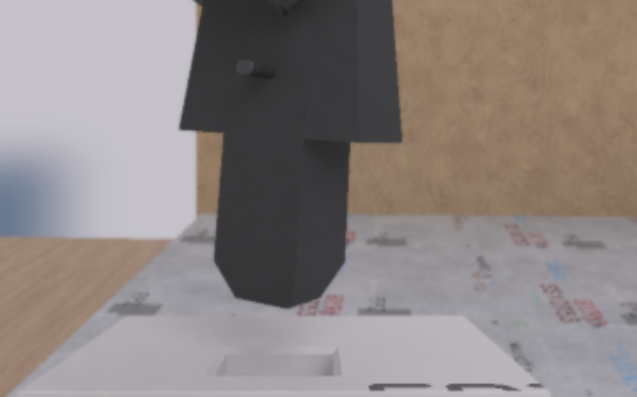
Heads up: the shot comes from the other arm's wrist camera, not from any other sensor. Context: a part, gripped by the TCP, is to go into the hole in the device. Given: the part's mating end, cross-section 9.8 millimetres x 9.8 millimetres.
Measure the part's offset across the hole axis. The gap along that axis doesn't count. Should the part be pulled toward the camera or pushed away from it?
pulled

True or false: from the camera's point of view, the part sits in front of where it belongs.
False

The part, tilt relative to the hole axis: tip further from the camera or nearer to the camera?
Further

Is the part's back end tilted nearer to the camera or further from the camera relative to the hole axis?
Nearer

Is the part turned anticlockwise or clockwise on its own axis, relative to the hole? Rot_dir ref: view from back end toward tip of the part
Clockwise

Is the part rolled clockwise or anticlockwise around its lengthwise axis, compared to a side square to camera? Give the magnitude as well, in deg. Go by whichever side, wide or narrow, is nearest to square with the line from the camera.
Clockwise, 33 deg

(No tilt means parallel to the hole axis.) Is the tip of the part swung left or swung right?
It's swung left.

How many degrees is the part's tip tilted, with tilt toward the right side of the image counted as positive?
-3°

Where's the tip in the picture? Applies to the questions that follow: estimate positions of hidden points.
(278, 298)

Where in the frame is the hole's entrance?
(276, 360)

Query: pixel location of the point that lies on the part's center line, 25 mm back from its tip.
(293, 52)

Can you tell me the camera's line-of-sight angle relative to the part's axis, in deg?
77 deg

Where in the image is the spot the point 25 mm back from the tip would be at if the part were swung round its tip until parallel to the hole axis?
(281, 54)

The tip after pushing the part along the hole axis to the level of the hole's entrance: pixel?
(277, 356)
